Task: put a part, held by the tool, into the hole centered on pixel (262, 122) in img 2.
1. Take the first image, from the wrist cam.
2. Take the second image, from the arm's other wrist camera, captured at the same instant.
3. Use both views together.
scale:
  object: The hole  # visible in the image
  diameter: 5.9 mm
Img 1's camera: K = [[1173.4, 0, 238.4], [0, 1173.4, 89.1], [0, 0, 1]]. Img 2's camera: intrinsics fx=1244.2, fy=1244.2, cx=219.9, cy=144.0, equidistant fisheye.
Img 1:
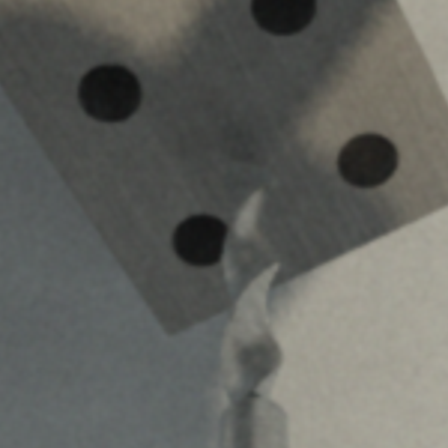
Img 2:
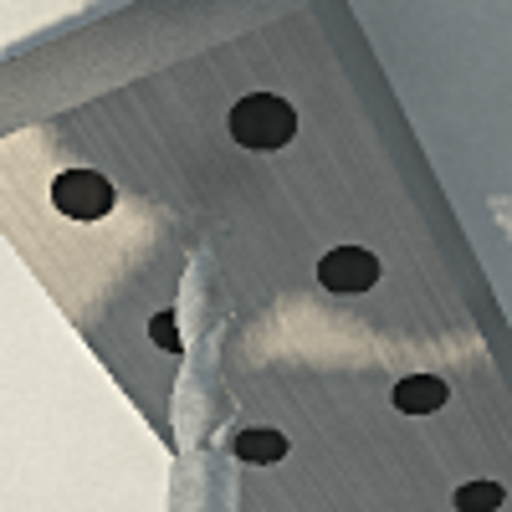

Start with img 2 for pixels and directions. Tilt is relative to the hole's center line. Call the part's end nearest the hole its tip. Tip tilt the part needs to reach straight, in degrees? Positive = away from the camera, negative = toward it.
-5°
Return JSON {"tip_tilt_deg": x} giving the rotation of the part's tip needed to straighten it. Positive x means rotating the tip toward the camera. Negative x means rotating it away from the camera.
{"tip_tilt_deg": 5}
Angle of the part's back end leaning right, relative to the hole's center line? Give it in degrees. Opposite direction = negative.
3
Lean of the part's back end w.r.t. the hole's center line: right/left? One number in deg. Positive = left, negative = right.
-3
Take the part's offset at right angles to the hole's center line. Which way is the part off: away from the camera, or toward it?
away
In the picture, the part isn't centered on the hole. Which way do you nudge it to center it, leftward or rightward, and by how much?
Rightward, 3.9 mm
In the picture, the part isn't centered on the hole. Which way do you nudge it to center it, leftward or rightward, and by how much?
Rightward, 3.9 mm
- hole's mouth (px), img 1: (202, 240)
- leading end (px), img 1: (250, 173)
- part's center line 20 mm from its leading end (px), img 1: (252, 314)
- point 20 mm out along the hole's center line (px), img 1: (209, 369)
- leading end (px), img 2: (208, 219)
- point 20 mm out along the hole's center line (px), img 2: (254, 275)
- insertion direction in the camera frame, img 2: [0.06, -0.55, 0.83]
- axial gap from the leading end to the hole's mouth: 2.4 mm
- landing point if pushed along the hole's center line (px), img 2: (210, 202)
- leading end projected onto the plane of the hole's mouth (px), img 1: (248, 160)
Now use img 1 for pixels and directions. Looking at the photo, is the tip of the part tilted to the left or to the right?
To the right.
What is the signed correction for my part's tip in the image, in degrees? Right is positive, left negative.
-4°
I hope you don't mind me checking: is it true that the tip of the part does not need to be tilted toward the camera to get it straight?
Yes
